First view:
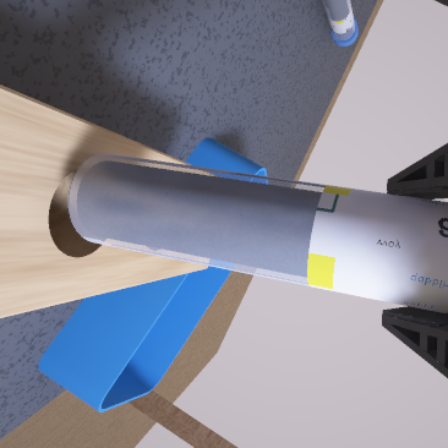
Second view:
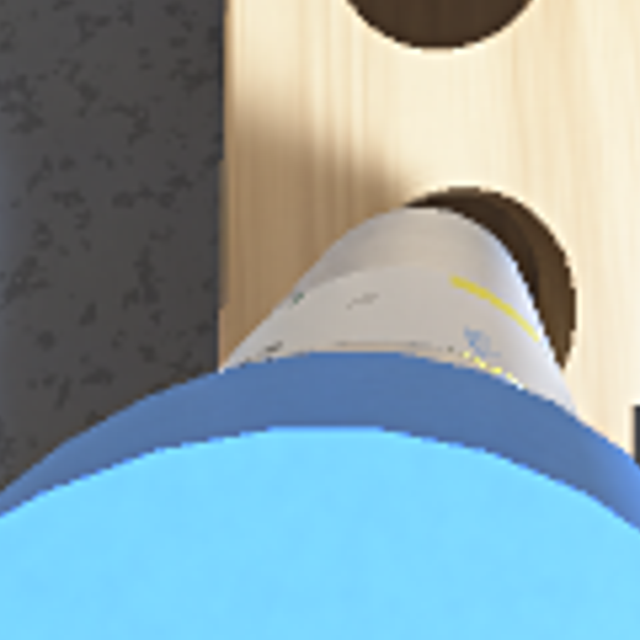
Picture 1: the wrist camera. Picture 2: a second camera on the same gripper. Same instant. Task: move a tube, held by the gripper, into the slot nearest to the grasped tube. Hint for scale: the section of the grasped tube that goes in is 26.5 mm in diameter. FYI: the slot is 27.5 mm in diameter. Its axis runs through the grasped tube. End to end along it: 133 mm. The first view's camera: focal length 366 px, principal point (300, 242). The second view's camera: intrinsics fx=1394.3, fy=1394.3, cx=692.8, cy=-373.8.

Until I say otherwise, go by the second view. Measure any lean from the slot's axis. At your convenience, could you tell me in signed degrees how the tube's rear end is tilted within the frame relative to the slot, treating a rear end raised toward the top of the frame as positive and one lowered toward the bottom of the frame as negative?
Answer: -4°
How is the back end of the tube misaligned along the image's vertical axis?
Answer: Tilted down
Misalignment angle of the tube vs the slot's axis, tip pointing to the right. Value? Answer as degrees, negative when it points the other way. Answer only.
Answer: 1
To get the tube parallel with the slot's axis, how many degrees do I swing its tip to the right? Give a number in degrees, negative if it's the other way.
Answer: -1
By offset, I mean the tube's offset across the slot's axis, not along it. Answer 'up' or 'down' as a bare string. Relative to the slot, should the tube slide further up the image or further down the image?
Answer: up
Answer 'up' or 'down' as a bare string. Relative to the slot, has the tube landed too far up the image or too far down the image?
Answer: down
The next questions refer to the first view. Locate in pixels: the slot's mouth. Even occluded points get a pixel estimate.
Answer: (86, 213)
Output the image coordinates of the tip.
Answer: (102, 198)
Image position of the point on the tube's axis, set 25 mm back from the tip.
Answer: (178, 211)
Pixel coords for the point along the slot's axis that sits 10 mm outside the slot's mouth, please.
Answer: (116, 219)
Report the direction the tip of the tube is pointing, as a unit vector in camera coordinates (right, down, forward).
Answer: [-0.97, -0.17, 0.20]
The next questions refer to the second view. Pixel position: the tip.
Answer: (411, 336)
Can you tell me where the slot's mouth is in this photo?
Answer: (458, 314)
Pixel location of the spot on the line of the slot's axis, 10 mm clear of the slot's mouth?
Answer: (460, 320)
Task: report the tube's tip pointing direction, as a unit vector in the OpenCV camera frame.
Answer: [-0.16, 0.32, 0.93]
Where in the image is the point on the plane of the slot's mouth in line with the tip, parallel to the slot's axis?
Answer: (411, 332)
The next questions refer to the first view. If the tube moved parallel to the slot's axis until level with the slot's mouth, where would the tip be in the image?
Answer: (86, 195)
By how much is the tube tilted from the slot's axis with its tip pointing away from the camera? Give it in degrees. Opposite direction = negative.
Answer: 4
